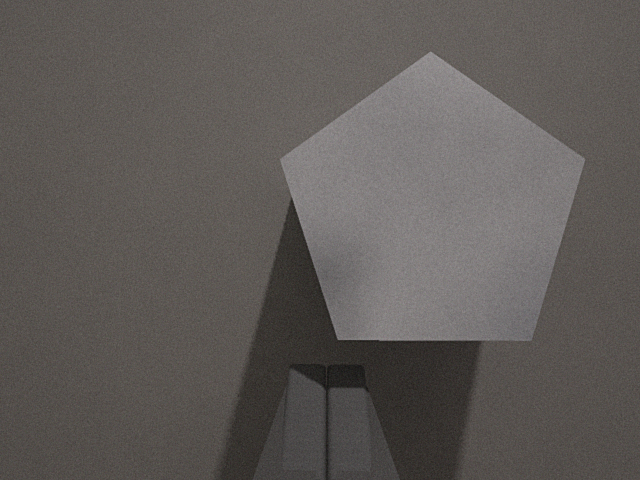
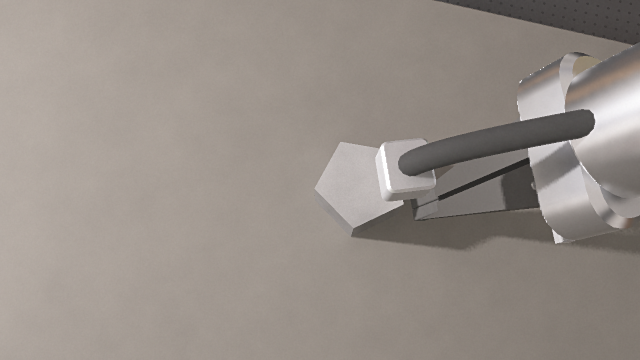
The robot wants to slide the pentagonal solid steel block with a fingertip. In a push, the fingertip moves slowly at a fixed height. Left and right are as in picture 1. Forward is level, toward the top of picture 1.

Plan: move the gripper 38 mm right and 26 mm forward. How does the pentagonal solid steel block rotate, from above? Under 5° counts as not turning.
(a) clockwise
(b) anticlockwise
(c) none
b
